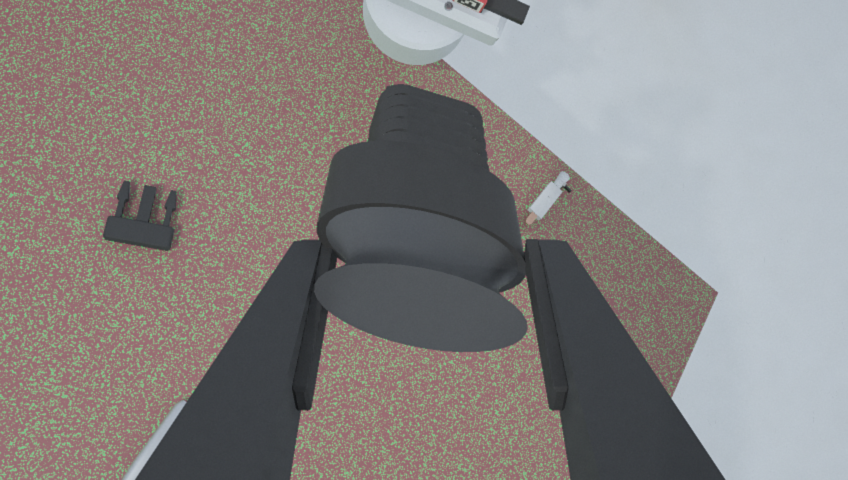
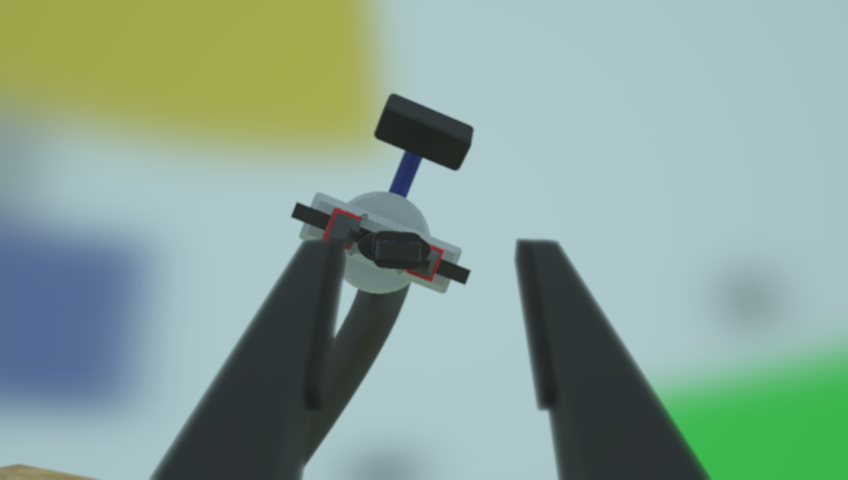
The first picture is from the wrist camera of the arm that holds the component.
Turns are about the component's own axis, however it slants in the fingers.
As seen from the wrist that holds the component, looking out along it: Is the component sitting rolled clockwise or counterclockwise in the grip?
clockwise
